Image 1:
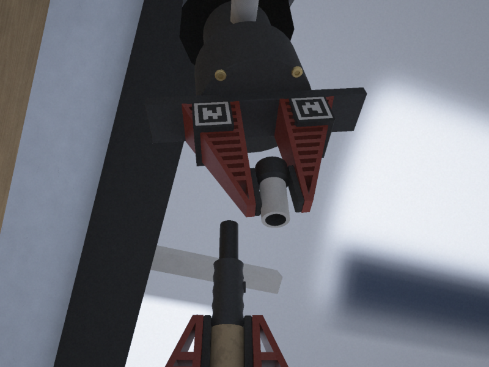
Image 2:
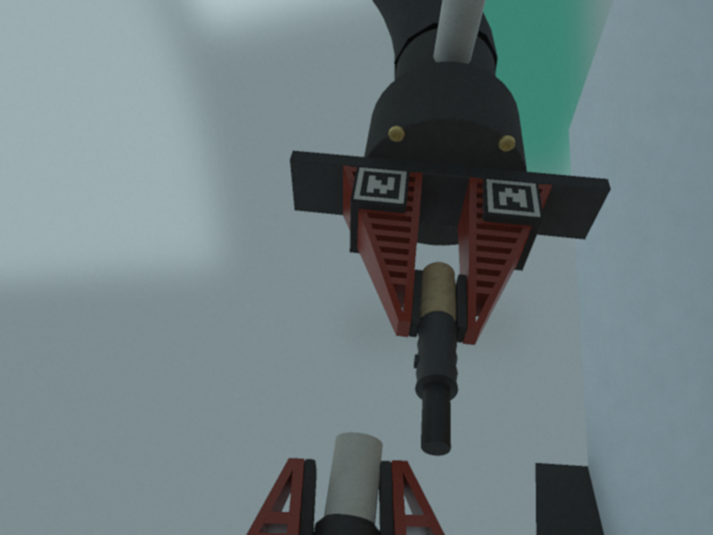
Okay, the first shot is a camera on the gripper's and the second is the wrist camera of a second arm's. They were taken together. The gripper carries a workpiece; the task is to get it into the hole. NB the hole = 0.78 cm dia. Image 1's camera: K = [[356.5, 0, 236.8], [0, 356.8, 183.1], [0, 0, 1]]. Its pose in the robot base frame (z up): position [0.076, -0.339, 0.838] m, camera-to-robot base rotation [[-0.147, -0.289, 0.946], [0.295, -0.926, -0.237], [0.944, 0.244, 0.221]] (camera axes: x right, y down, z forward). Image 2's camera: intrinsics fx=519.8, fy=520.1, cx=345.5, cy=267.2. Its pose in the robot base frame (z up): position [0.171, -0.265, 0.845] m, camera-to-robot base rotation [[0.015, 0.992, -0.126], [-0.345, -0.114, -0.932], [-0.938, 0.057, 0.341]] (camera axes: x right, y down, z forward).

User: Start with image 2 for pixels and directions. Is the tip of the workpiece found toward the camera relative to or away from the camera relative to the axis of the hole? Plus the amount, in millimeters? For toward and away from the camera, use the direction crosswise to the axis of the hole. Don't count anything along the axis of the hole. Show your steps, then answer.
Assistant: Image 2: leading end at [435, 448], hole at [359, 442]
Image 1: leading end at [229, 224], hole at [275, 220]
Let g be the gap along the axis, d the offset away from image 2's camera, and s the offset to the right in image 2
s ≈ 17.0 mm
In image 2 it looks 0.9 mm out along the axis: 0.93 g - 0.36 d + 0.03 s = 0.9
In image 1 it looks 0.3 mm out along the axis: 0.82 g + 0.55 d - 0.12 s = 0.3
Solving: g = 1.3 mm, d = 2.3 mm
Answer: Away, 2.3 mm
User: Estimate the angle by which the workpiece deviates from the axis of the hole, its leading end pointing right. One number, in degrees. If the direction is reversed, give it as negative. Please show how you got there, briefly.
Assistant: Leading end at [435, 448]
50 mm back along its center line: [437, 289]
If it were straight, that would be at [440, 275]
The difference has a component of 1.1 px left
At about 3.51 px/mm, that's 1.1 / 3.51 = 0.3 mm
Its tail end leans asin(0.3 / 50) = 0° that way
Answer: 0
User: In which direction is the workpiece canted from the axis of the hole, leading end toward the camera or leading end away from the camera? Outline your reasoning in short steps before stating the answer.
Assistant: Leading end at [435, 448]
50 mm back along its center line: [437, 289]
If it were straight, that would be at [440, 275]
The difference has a component of 12.9 px away from the camera
At about 2.17 px/mm, that's 12.9 / 2.17 = 5.9 mm
Its tail end leans asin(5.9 / 50) = 7° that way, so its leading end points toward the camera
Answer: Toward
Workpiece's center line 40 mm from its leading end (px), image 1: [227, 341]
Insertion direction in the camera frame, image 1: [0.00, -0.76, 0.65]
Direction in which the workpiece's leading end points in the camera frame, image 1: [0.00, -0.83, 0.56]
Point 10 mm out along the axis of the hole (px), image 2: [364, 400]
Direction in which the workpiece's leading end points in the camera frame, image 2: [-0.14, 0.68, -0.72]
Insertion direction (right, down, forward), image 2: [-0.14, 0.76, -0.63]
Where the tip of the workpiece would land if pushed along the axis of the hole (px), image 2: [435, 454]
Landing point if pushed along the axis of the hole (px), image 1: [229, 221]
